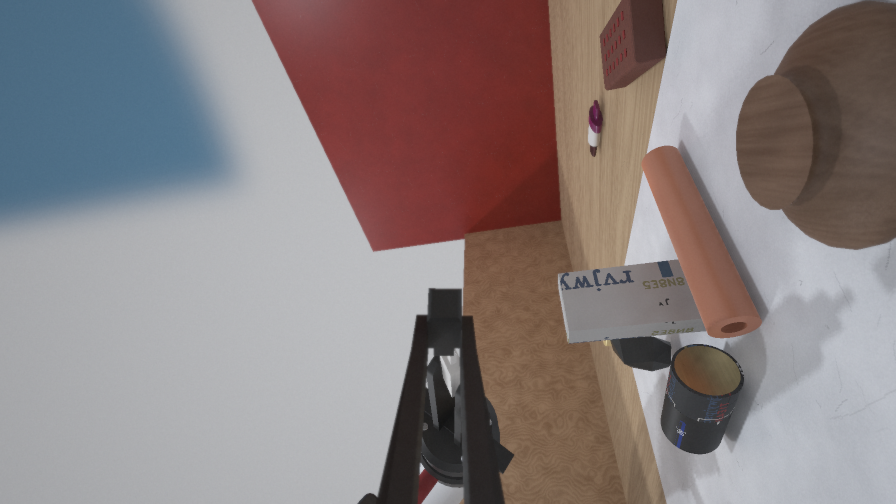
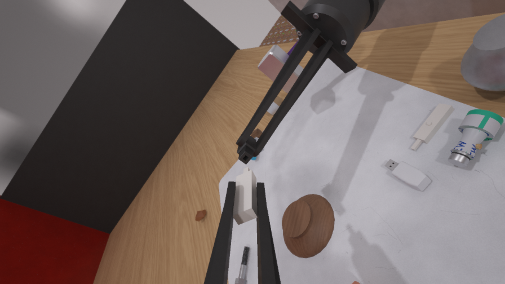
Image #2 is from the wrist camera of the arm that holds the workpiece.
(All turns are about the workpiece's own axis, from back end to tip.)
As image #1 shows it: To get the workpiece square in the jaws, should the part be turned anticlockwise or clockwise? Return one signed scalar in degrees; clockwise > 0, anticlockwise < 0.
-28.8
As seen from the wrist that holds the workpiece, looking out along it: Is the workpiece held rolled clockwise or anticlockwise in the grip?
Anticlockwise
